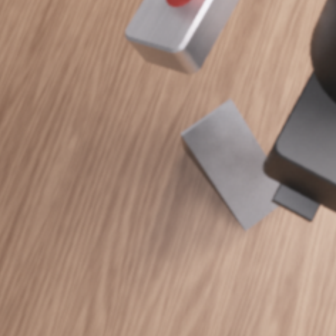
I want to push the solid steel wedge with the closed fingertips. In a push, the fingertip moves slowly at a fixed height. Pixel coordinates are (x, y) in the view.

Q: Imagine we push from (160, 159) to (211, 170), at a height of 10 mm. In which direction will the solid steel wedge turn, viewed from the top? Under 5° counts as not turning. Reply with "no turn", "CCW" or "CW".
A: CCW
